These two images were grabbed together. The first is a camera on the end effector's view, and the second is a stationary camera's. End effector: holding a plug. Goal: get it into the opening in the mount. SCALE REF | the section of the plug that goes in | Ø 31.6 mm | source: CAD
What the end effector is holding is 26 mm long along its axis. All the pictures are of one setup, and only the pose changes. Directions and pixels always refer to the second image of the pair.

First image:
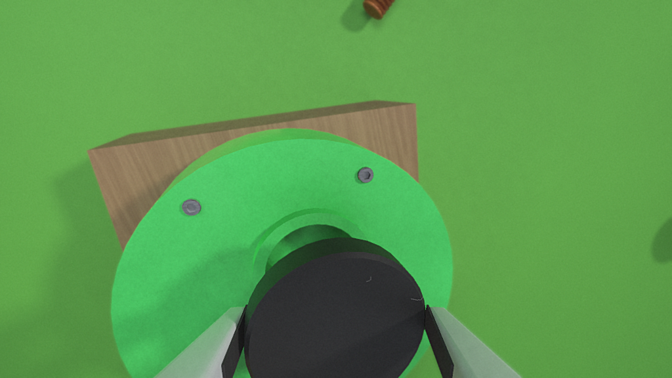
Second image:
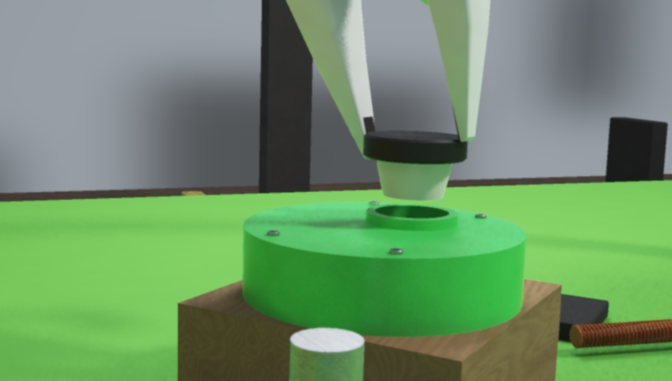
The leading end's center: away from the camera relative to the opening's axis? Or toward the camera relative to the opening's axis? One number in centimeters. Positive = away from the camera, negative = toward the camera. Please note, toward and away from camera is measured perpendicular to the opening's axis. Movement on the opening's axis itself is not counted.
0.0

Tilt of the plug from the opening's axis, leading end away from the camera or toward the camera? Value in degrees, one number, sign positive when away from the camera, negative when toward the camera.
-0.3

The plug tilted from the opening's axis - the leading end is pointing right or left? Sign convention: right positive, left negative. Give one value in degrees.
-0.2
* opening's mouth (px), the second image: (412, 211)
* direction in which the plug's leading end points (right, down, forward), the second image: [-0.03, 0.99, 0.15]

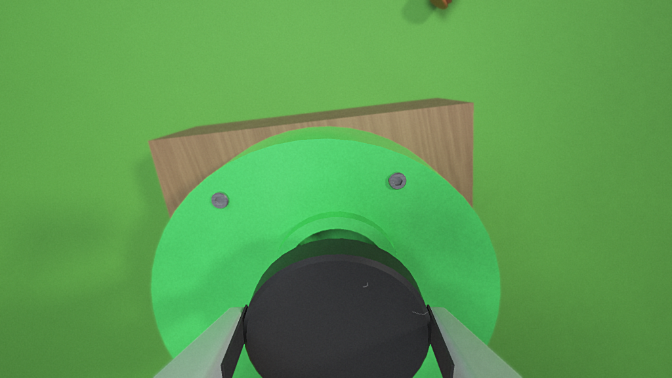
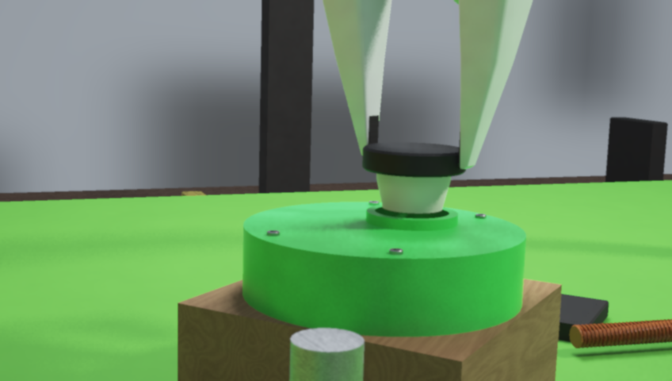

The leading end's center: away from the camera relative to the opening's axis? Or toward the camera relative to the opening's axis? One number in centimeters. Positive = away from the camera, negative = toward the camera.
0.0

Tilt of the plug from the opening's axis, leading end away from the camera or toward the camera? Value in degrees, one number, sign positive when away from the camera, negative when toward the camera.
0.0

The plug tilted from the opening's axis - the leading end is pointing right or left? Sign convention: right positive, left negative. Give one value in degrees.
0.0
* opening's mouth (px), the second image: (412, 211)
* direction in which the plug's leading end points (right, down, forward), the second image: [-0.03, 0.99, 0.16]

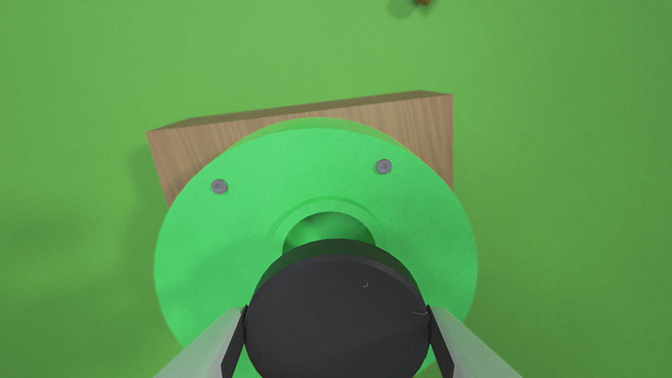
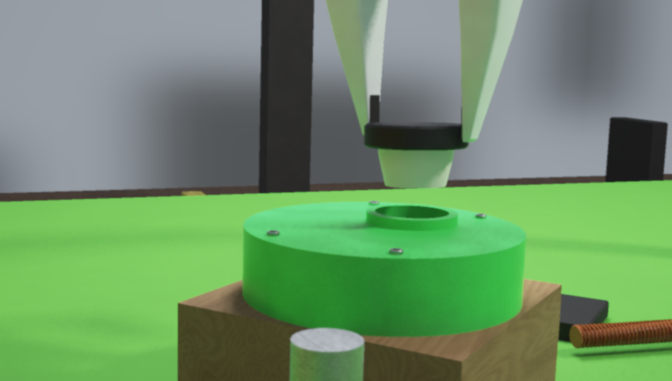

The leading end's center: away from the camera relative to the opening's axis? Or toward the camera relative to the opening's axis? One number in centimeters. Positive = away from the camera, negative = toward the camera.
-0.2

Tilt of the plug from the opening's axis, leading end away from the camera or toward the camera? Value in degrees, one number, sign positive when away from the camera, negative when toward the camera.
-2.4

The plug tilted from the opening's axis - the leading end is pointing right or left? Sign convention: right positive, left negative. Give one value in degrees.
1.4
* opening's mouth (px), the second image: (412, 211)
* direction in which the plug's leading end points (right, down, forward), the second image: [-0.01, 0.99, 0.11]

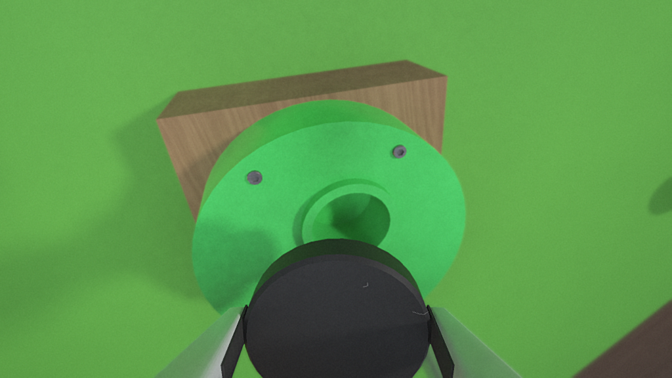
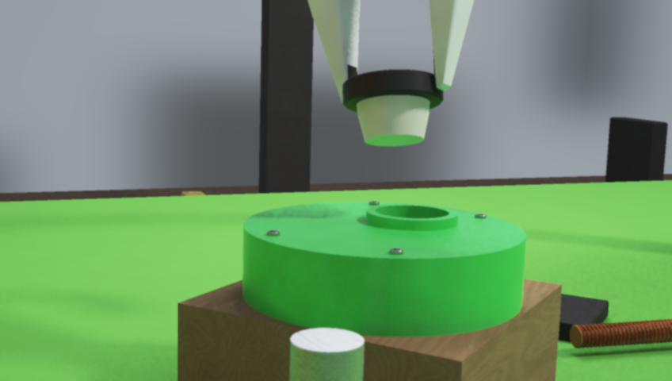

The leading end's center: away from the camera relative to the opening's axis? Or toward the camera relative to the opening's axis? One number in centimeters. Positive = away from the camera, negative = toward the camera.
1.0

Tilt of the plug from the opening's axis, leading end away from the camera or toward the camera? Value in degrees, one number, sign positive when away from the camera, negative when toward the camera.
-16.9

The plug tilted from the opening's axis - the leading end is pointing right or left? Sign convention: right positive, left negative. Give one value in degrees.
4.3
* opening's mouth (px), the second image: (412, 211)
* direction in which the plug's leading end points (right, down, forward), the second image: [0.02, 0.99, -0.14]

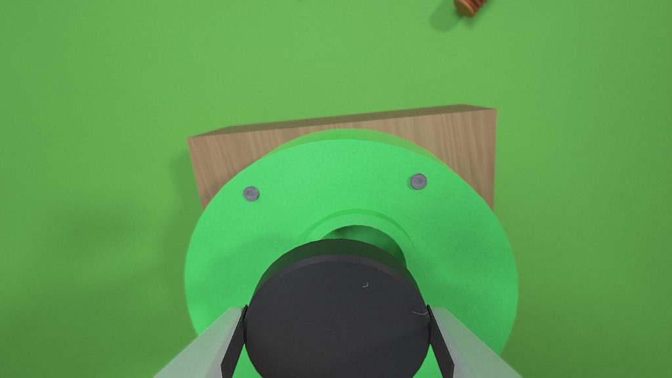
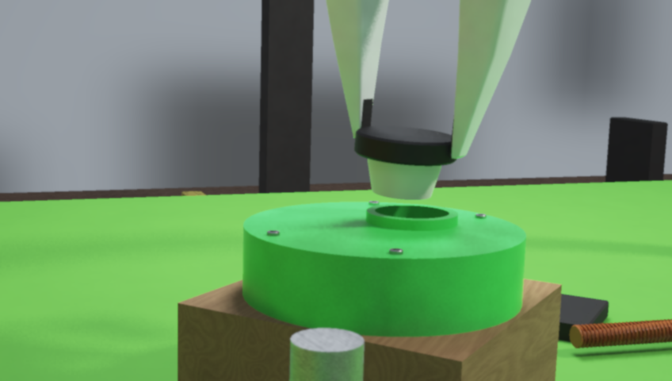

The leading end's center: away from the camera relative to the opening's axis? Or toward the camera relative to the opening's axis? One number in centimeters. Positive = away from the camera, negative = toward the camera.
0.4

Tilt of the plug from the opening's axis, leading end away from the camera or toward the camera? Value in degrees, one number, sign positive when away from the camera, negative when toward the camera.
2.8

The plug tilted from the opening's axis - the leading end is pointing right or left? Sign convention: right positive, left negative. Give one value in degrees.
-3.2
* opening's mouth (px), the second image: (412, 211)
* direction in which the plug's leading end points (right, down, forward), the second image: [-0.08, 0.97, 0.21]
